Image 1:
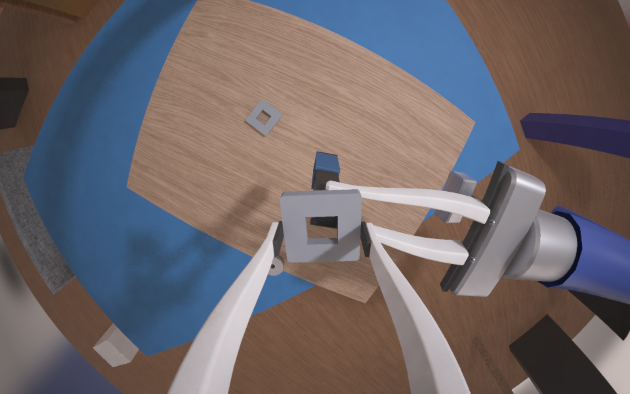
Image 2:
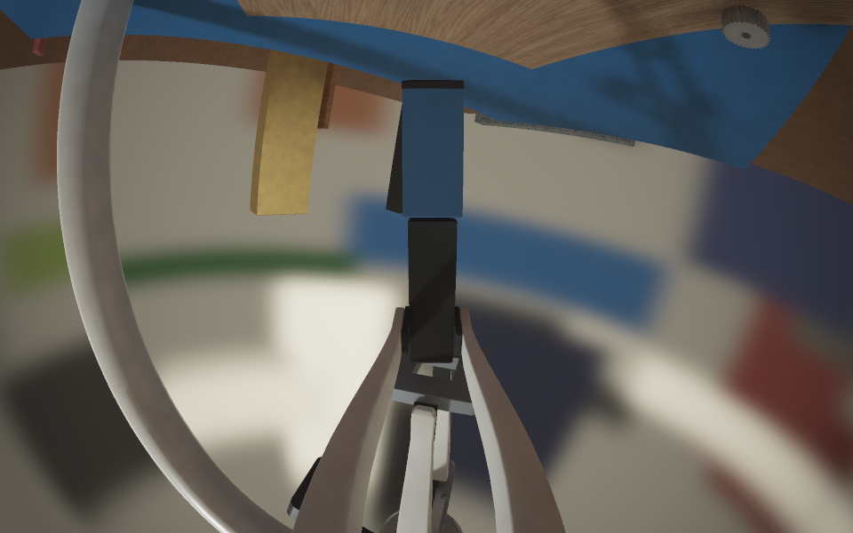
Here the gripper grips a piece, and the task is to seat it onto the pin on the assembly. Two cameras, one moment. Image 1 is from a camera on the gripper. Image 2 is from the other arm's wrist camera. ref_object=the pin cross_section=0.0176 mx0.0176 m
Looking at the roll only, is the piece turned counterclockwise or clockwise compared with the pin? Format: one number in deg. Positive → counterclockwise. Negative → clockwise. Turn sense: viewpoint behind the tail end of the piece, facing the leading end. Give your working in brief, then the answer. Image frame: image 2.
Across its leading end, its midline runs from [390, 357] to [484, 373]
Matched to the pin, that would run from [388, 362] to [484, 367]
So it's rolled about 13° counterclockwise
Answer: 13
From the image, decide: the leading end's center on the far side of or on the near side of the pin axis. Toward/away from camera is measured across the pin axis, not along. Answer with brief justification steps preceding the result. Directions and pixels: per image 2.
Image 2: leading end at [436, 365], pin at [431, 354]
Image 1: leading end at [322, 225], pin at [326, 216]
Let g be the gap along the axis, d the offset away from image 2's camera, and s the offset to the right in image 2
s ≈ 2.2 mm
In image 2 it looks 5.1 mm out along the axis: 0.85 g - 0.53 d = 5.1
In image 1 it looks -2.8 mm across the axis (right is positive): -0.98 d - 0.21 s = -2.8
Solving: g = 7.5 mm, d = 2.4 mm
Answer: far side
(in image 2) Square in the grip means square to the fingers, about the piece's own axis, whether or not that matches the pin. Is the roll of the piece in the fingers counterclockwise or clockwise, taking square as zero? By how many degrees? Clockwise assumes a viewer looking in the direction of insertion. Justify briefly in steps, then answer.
Across its leading end, its midline runs from [390, 357] to [484, 373]
Square in the fingers, that would run from [390, 358] to [484, 372]
So it's rolled about 2° counterclockwise
Answer: counterclockwise, 2°
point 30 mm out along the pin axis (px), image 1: [327, 245]
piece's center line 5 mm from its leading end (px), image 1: [322, 229]
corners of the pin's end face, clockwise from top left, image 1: [317, 203], [340, 207], [335, 227], [312, 224]
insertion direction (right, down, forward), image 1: [0.03, -0.42, 0.91]
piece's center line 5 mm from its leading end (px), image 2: [435, 374]
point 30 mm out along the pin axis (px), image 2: [431, 405]
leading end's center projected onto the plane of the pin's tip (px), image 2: [436, 351]
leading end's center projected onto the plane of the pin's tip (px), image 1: [322, 218]
